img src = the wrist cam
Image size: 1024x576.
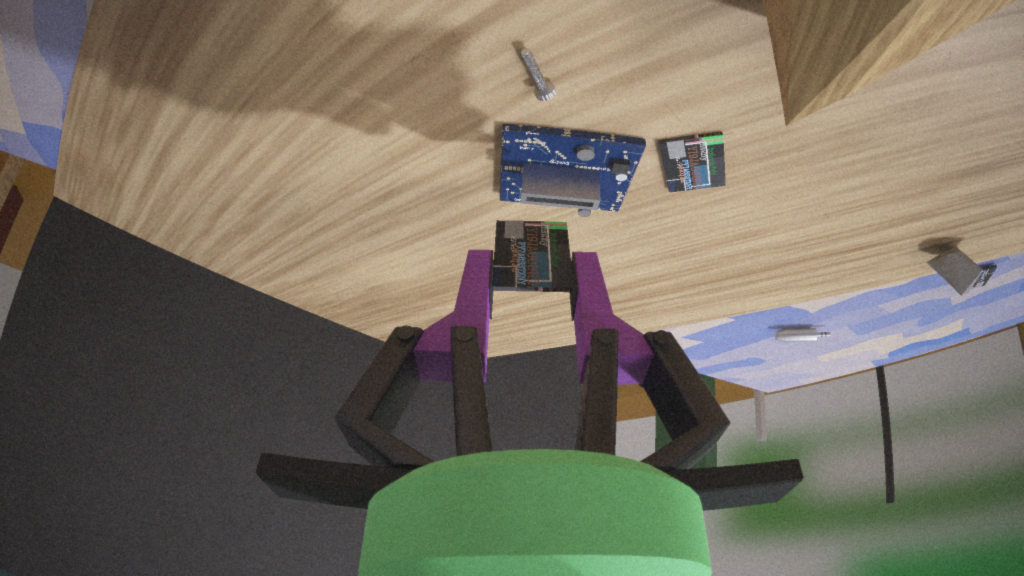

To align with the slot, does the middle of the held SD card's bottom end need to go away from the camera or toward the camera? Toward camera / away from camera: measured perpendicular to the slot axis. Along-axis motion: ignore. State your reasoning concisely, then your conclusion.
Leading end at (531, 223), slot at (560, 201)
Gap along the axis ≈ 13.9 mm
Pushed straight in, it lands at (533, 189)
Its miss has a component of 10.8 px toward the camera
Scale that way ≈ 1.57 px/mm
Offset = 10.8 / 1.57 = 6.9 mm
=> Away
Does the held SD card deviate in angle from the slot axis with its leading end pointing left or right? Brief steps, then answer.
Leading end at (531, 223)
30 mm back along its center line: (532, 284)
If it were straight, that would be at (526, 304)
The difference has a component of 6.0 px right
At about 3.27 px/mm, that's 6.0 / 3.27 = 1.8 mm
Its rear end leans asin(1.8 / 30) = 3° that way, so its leading end points left
=> Left
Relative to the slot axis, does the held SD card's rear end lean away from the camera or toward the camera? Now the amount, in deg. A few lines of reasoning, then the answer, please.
If it were straight, the held SD card would be seen about 59° from end-on
It's seen about 38° from end-on
Its rear end leans 59 - 38 = 21° toward the camera, so its leading end points away from the camera
=> 21 degrees toward
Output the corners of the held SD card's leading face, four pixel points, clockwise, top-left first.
(496, 219), (566, 221), (566, 226), (496, 224)
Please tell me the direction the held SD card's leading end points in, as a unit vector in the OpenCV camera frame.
[0.02, -0.71, 0.71]
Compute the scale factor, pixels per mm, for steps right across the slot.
2.7
